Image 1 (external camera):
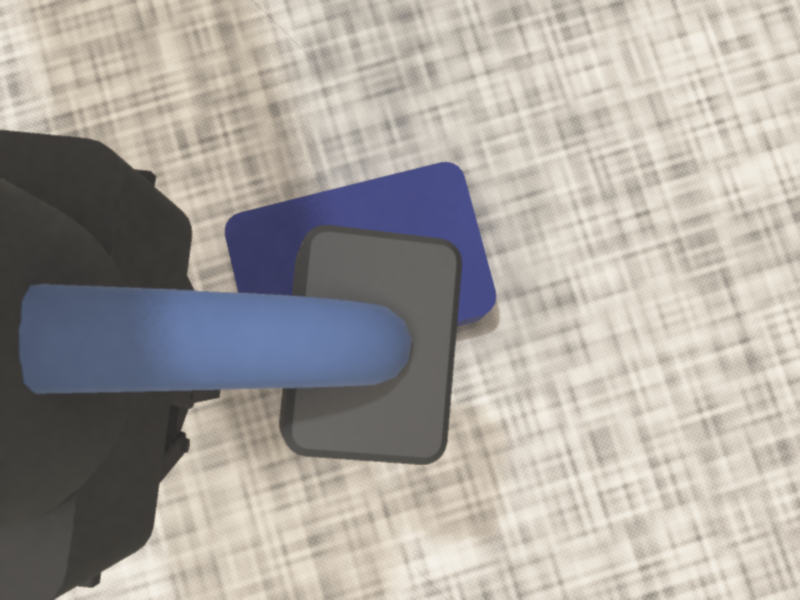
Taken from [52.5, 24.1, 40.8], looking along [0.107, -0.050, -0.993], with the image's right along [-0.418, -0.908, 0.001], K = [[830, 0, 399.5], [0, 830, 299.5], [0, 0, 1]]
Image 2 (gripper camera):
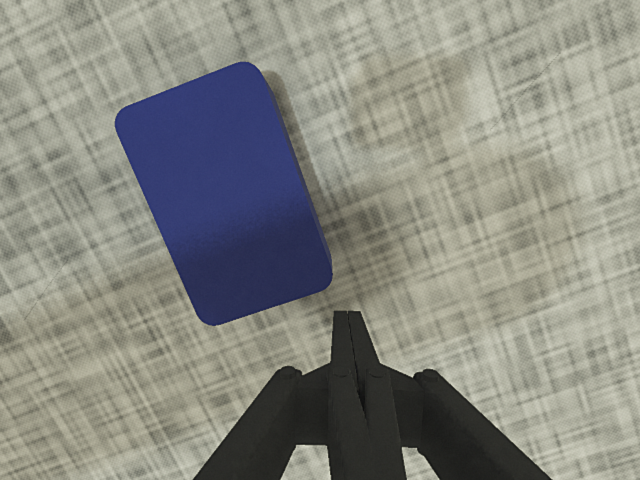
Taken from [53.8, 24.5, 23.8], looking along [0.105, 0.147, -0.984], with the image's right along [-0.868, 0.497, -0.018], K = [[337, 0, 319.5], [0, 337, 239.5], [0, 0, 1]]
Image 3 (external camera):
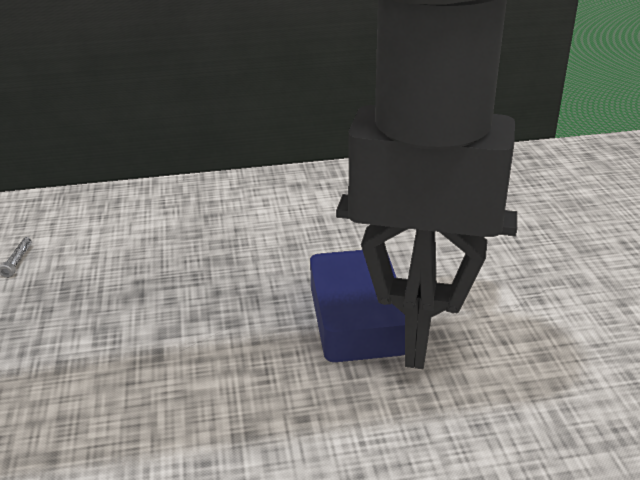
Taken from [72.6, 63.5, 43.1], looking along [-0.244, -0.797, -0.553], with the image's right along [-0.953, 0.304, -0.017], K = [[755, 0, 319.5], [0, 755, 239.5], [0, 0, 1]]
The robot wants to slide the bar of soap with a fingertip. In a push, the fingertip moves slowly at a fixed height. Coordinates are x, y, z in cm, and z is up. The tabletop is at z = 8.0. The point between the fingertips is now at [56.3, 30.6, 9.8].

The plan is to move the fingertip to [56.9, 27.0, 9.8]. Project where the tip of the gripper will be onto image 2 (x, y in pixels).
[292, 267]

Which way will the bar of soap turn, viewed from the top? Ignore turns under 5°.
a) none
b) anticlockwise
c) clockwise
a

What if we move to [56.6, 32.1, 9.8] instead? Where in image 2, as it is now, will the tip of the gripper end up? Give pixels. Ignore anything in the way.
[356, 359]
